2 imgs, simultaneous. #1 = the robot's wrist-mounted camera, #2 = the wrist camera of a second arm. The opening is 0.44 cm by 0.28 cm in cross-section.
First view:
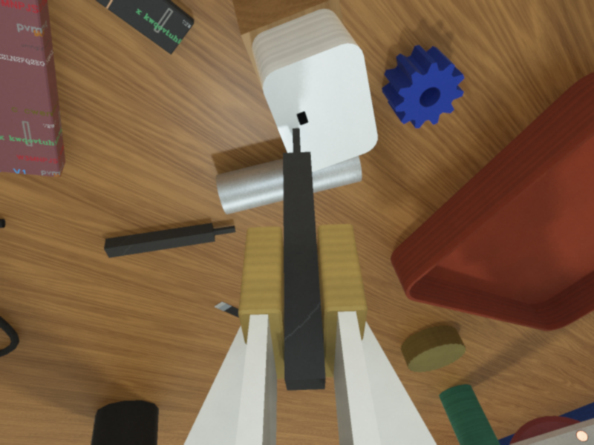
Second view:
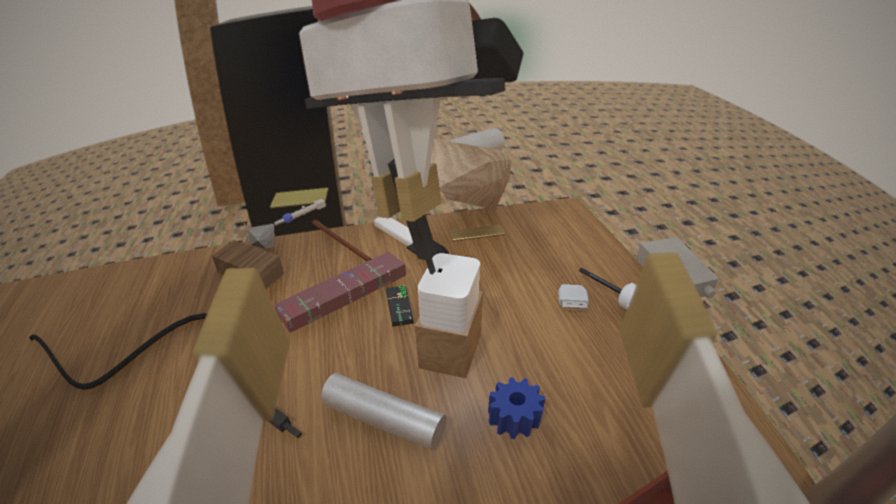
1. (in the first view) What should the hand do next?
Tilt the held insert's tail end 11 deg right and 4 deg closer to the camera, pivoting on its tip. Turn it 14 deg counterclockwise, as seen from its tail end. Move the held insert 3.2 mm right and 3.7 mm closer to the camera. Then push it straight in.
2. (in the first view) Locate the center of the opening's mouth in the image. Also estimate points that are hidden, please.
(302, 118)
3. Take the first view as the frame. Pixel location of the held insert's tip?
(296, 132)
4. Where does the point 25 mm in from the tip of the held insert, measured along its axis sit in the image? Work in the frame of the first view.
(298, 195)
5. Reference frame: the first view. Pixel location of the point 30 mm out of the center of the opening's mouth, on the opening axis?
(326, 183)
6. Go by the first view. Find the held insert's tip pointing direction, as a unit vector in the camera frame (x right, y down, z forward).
[-0.02, -0.80, 0.60]
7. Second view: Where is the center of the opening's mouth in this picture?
(440, 270)
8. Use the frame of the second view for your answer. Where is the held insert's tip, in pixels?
(432, 272)
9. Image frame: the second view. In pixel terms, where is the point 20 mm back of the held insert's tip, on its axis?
(424, 245)
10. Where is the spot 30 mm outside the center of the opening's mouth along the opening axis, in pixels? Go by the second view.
(438, 226)
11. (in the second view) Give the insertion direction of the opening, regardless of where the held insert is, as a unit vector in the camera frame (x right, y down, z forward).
[0.01, 0.82, 0.57]
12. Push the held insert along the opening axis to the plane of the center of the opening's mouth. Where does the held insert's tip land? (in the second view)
(432, 273)
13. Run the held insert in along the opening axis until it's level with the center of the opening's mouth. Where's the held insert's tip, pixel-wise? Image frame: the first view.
(295, 131)
